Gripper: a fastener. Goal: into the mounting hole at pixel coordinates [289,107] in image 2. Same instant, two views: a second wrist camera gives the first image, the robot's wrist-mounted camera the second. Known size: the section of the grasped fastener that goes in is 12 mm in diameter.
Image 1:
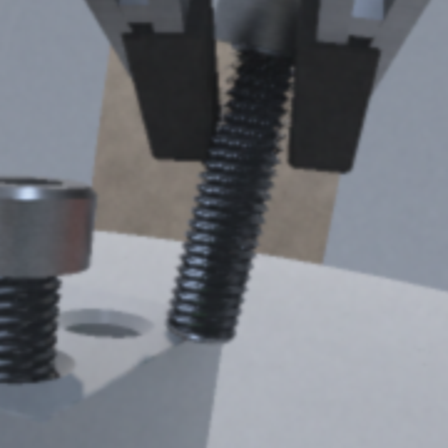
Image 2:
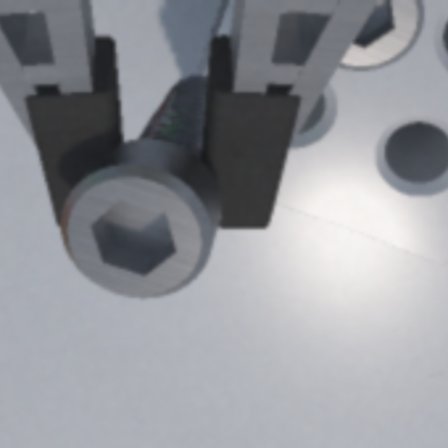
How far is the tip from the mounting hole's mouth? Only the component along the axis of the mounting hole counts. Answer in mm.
1 mm

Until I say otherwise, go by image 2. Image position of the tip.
(199, 105)

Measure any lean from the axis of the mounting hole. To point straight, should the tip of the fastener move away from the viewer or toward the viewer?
toward

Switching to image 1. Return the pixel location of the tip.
(199, 331)

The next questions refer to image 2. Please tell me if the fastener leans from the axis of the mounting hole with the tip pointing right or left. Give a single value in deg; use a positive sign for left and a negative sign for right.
-5

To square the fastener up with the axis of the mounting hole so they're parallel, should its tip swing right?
No

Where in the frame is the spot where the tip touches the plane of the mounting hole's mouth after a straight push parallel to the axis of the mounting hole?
(199, 103)

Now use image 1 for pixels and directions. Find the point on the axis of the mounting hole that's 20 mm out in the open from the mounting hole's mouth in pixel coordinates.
(117, 202)

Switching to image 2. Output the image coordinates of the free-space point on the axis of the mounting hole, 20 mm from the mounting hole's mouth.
(293, 149)

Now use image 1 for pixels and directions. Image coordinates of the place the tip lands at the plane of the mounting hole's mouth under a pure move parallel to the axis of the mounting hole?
(198, 335)

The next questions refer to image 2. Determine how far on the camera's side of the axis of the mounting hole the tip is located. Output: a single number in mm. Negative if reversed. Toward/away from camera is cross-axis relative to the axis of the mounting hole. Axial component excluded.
0

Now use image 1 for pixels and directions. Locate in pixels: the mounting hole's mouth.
(103, 322)

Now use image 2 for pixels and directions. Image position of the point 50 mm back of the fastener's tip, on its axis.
(144, 215)

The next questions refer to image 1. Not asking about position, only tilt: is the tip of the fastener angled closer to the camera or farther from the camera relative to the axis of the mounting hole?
Farther

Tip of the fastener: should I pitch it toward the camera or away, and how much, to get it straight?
Toward, 4°
